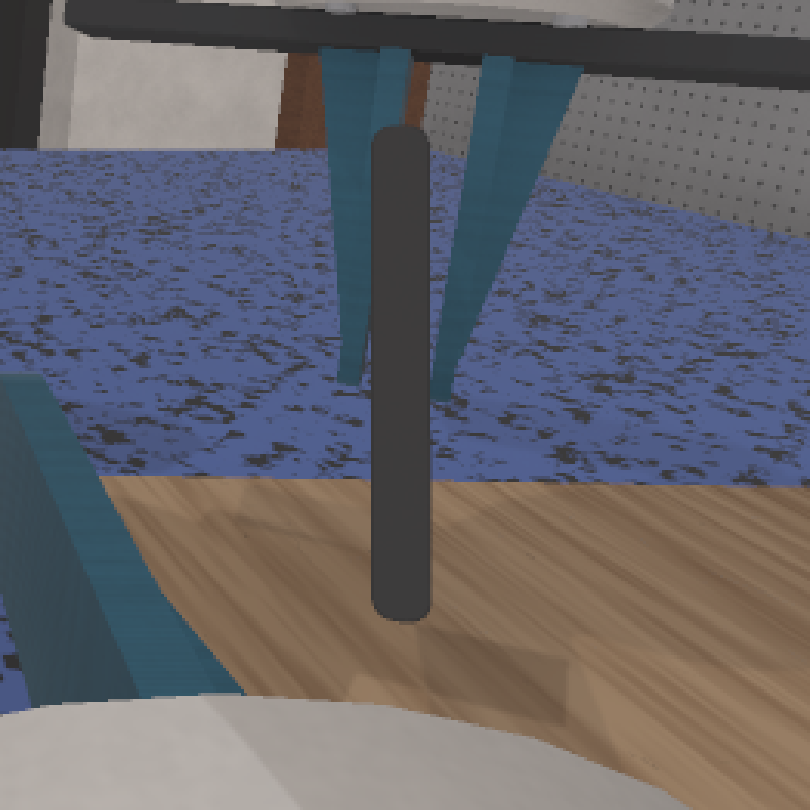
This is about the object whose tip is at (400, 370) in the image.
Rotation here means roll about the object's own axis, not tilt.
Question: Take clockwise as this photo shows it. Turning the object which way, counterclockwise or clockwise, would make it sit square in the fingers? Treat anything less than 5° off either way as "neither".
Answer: clockwise

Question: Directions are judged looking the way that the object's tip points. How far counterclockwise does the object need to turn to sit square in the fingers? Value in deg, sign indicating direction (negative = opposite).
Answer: 8

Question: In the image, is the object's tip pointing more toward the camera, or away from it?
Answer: toward
